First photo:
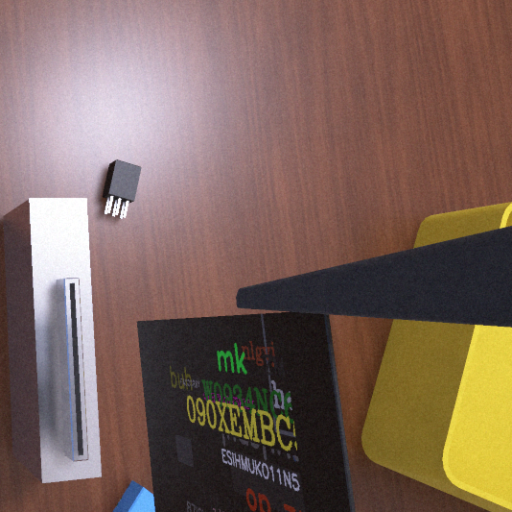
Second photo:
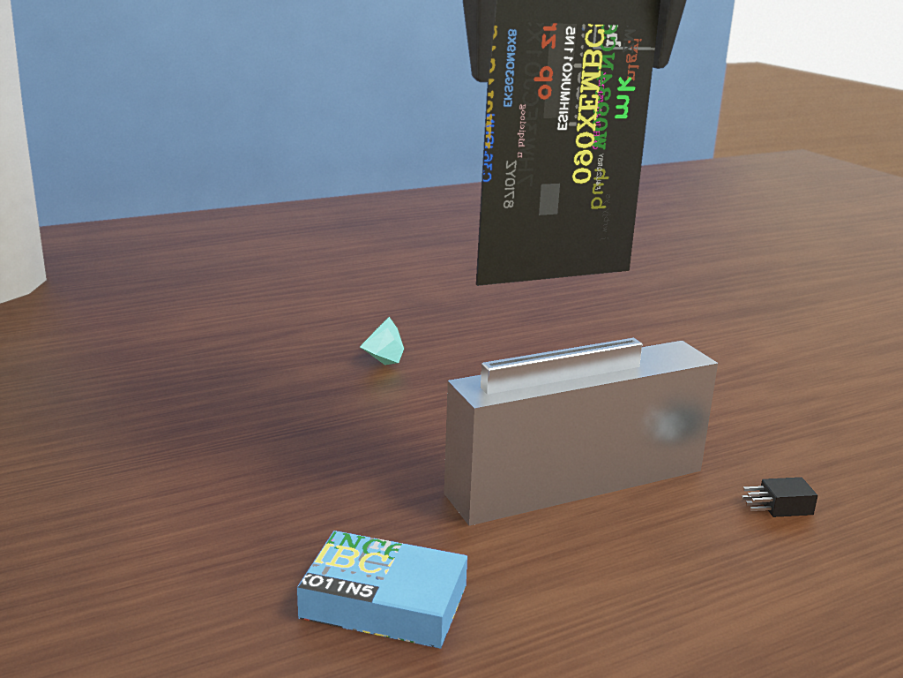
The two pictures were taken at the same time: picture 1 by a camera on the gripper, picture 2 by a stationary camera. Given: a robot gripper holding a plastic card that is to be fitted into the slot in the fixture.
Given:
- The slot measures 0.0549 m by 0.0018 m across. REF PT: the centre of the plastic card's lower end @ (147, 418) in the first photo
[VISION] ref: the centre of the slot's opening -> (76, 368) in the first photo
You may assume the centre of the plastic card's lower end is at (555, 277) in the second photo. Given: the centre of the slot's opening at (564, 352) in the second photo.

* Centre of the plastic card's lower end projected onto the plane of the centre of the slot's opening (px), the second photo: (548, 370)
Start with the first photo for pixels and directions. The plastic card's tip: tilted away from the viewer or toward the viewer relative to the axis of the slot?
Away
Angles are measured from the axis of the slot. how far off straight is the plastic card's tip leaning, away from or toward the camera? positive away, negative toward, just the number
+3°
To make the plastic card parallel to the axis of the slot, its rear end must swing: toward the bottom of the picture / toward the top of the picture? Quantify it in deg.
Down, 1°
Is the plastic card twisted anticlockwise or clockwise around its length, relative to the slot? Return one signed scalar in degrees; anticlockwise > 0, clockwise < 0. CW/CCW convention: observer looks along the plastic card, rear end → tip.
1
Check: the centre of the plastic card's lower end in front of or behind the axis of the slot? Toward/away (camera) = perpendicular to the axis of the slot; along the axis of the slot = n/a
Behind
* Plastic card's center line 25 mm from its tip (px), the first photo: (184, 430)
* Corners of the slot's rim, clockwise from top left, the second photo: (490, 363), (631, 340), (634, 342), (492, 365)
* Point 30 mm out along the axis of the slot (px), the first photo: (109, 377)
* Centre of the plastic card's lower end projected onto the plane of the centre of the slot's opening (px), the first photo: (107, 403)
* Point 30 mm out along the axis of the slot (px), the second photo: (571, 266)
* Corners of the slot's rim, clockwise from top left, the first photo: (69, 284), (74, 284), (83, 453), (78, 453)
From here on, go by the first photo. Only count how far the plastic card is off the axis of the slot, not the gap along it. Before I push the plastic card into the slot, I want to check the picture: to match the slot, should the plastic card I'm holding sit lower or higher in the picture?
higher
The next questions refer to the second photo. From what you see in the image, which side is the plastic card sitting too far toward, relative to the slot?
The left
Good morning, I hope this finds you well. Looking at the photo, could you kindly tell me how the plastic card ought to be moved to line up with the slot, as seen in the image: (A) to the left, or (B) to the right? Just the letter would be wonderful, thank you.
B
